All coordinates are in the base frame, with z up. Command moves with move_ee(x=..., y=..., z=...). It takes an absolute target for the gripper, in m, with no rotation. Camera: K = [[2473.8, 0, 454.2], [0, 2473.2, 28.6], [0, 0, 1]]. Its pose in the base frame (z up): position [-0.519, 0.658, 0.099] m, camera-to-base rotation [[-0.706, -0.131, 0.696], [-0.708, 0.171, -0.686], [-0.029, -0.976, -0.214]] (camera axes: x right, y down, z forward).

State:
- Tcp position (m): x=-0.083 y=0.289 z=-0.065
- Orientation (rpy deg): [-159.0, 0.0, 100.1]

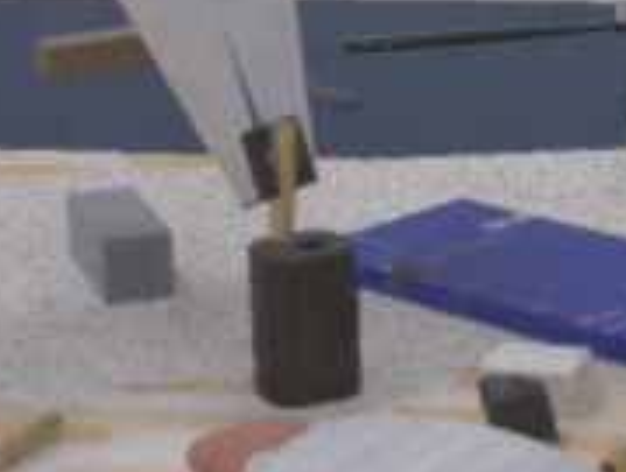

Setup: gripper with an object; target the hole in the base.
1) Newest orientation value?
[-159.0, 0.0, 100.1]
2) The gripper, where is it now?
x=-0.083 y=0.289 z=-0.065
